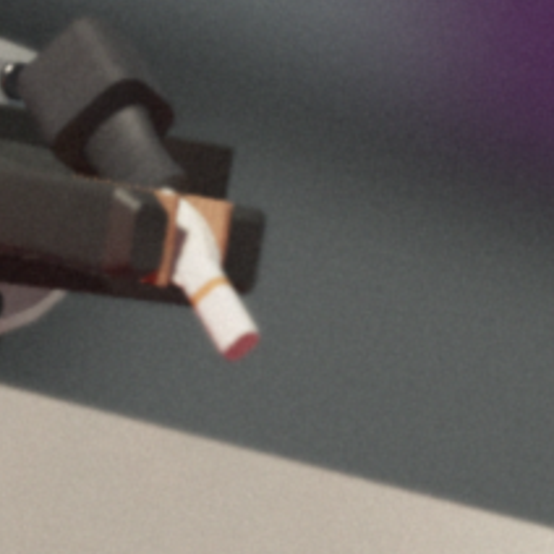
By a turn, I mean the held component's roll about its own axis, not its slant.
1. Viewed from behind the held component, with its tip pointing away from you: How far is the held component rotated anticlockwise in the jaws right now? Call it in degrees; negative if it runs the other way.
26
